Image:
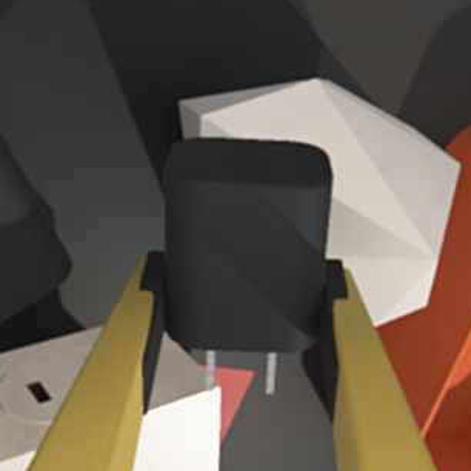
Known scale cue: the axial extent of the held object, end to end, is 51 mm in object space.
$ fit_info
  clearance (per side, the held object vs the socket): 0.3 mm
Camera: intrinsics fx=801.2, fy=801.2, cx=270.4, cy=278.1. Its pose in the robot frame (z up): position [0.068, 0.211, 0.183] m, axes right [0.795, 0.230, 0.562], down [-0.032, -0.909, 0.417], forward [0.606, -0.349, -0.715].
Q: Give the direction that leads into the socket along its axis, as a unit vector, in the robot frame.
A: [0.22, -0.98, 0.00]

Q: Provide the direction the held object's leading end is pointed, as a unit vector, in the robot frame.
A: [0.22, -0.98, 0.00]

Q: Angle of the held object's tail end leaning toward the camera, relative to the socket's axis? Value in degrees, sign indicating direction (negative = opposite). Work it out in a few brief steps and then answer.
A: Leading end at (240, 385)
50 mm back along its center line: (249, 165)
If it were straight, that would be at (249, 165)
The difference has a component of 0.0 px away from the camera
At about 1.98 px/mm, that's 0.0 / 1.98 = 0.0 mm
Its tail end leans asin(0.0 / 50) = 0° that way
Answer: 0

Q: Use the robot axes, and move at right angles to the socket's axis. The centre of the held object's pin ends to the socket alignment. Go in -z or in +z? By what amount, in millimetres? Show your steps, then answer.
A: Move right ≈ -36.6 mm, along [0.88, 0.19, 0.44]
Move away from the camera ≈ 5.1 mm, along [0.43, 0.10, -0.90]
z: -36.6 × 0.44 + 5.1 × -0.9 = -20.7 mm
Answer: -z, 20.7 mm

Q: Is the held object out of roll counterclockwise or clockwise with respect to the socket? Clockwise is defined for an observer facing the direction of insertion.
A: clockwise

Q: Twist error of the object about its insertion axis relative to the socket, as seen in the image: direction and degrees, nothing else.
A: clockwise 34°

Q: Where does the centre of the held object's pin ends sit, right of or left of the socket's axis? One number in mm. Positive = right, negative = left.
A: 36.6

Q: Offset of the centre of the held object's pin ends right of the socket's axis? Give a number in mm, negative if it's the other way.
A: 36.6

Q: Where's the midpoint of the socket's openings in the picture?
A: (67, 383)

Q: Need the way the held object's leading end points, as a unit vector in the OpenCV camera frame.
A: [-0.05, 0.88, 0.47]

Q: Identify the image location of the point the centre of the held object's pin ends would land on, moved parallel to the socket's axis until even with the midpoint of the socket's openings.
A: (239, 390)

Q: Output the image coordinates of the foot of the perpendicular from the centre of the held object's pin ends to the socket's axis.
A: (67, 377)

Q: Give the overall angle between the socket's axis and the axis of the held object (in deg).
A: 0°
